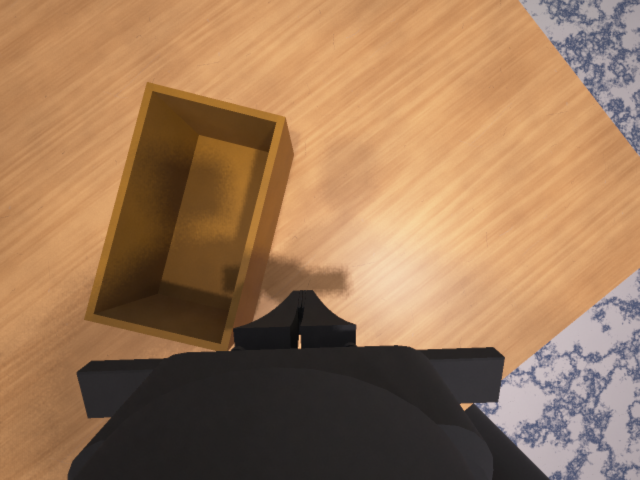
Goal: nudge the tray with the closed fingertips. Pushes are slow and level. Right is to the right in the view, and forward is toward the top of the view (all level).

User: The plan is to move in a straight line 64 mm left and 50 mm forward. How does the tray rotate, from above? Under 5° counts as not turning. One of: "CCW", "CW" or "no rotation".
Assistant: no rotation

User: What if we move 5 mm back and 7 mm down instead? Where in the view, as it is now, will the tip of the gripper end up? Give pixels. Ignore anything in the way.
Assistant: (304, 307)

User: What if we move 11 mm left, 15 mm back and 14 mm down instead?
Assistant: (287, 321)

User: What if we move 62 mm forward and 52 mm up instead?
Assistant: (296, 157)
